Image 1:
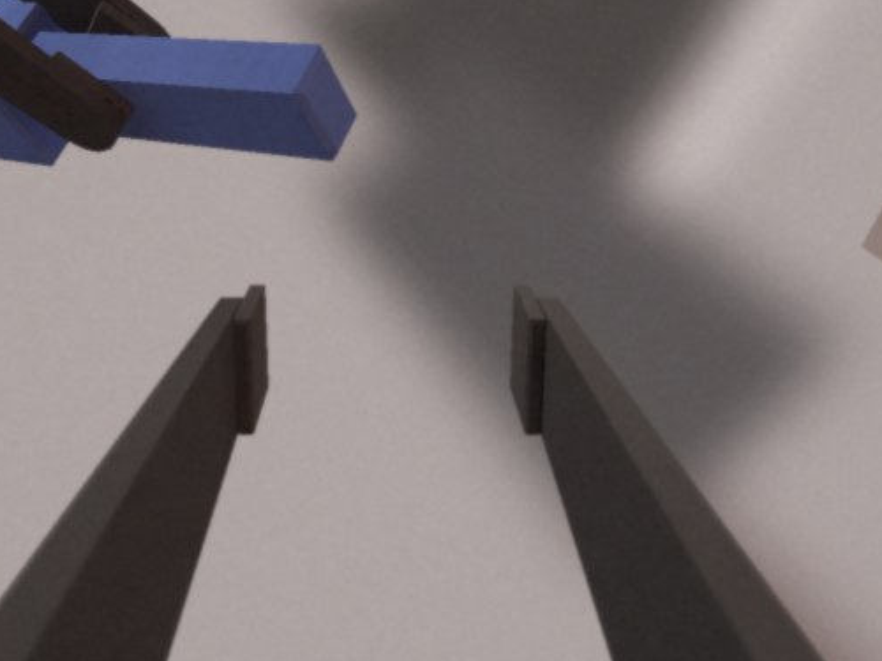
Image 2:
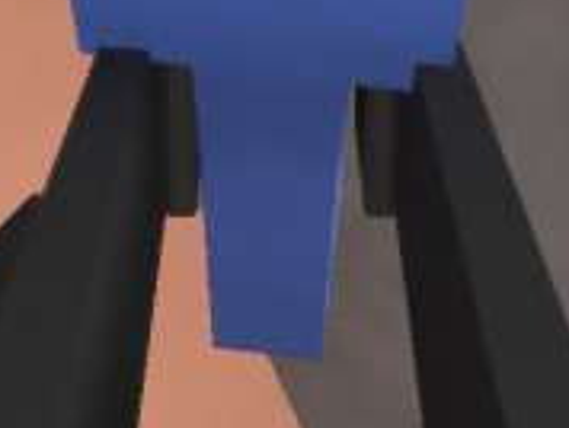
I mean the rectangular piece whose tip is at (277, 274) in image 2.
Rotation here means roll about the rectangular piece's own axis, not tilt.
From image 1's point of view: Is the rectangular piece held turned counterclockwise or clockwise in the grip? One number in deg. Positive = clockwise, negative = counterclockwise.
-7
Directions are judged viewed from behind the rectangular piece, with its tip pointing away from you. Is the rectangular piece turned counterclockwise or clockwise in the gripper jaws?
clockwise
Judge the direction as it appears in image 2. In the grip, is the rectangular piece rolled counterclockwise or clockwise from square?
clockwise
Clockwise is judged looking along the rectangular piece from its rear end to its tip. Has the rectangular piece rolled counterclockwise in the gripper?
no
